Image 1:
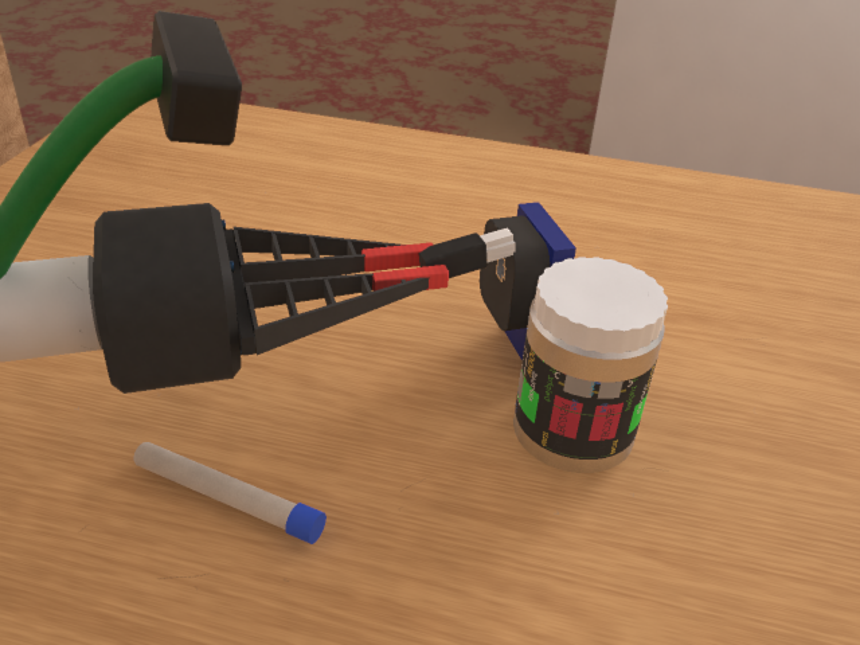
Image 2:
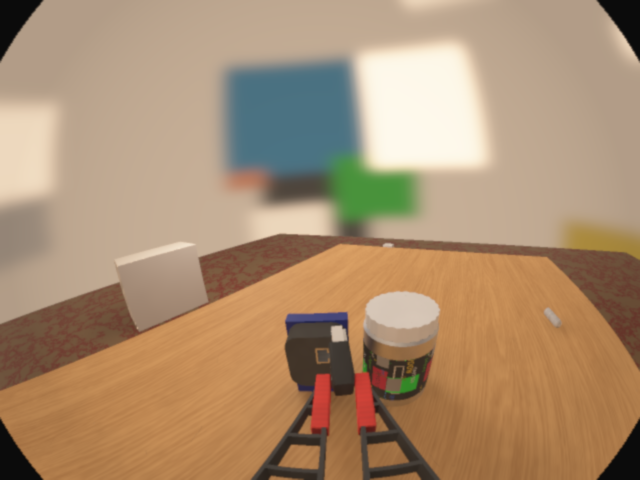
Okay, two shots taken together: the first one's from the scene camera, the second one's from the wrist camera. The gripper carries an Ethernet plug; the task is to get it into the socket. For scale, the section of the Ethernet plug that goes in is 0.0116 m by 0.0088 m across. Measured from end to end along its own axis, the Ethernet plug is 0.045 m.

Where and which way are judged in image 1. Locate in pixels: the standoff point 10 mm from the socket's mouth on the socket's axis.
(481,268)
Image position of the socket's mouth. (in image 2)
(322,356)
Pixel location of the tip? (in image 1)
(510,241)
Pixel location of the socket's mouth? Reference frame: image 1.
(500,266)
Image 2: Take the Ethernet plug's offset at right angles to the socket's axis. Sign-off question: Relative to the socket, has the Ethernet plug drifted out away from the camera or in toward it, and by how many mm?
In toward the camera, 22 mm
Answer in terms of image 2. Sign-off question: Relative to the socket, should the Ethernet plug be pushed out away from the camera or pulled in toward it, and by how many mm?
Out away from the camera, 22 mm
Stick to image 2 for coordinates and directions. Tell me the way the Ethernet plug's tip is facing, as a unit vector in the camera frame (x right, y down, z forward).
[-0.03, -0.34, 0.94]
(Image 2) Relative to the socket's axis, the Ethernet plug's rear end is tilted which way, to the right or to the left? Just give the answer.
right
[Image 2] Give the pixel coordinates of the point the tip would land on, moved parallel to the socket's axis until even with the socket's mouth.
(336,331)
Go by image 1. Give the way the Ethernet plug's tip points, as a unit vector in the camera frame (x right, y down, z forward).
[0.93, -0.29, 0.23]
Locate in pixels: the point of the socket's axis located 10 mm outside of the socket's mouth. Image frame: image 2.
(321,365)
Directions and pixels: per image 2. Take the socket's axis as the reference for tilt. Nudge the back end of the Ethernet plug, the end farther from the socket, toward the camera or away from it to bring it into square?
Toward the camera
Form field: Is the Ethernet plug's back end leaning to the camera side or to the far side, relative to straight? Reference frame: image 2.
The back end leans 8° to the far side.
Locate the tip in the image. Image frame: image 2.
(336,332)
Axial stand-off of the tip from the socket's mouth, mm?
1 mm
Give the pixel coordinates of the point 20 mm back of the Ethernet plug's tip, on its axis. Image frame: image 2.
(339,355)
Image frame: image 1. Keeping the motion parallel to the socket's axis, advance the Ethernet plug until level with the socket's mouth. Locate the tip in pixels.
(512,241)
